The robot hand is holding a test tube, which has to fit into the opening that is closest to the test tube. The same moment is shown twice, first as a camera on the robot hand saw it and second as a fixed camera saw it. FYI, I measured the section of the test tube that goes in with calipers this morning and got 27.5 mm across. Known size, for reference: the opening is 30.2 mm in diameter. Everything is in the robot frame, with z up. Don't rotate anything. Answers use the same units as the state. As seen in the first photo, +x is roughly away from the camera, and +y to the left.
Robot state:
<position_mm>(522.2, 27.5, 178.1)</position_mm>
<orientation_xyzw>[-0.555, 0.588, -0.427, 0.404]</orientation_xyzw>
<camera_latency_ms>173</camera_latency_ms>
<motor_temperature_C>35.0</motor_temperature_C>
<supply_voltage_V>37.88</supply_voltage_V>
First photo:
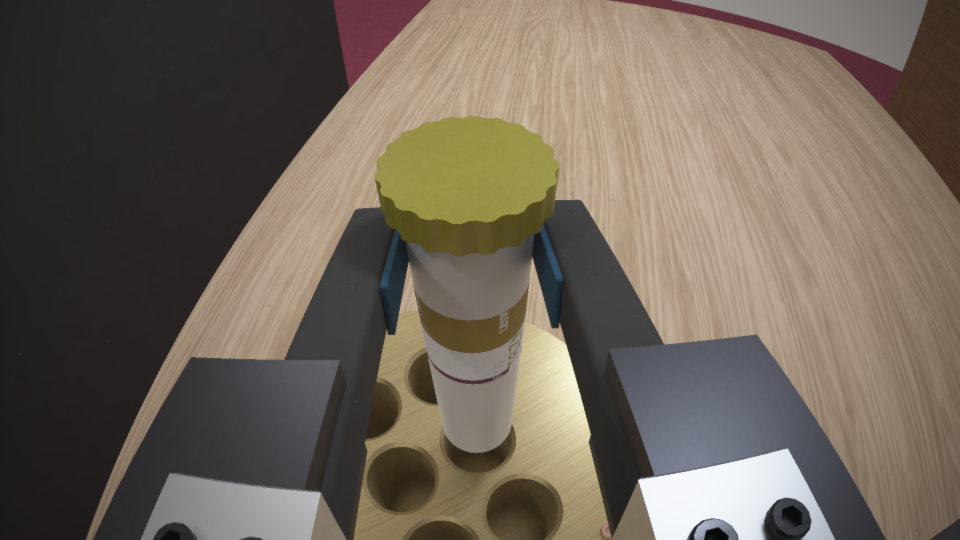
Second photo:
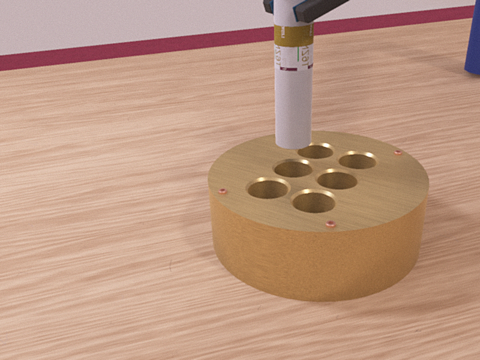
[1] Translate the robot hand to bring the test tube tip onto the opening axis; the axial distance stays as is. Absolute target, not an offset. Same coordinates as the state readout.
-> (522.2, 27.5, 178.1)
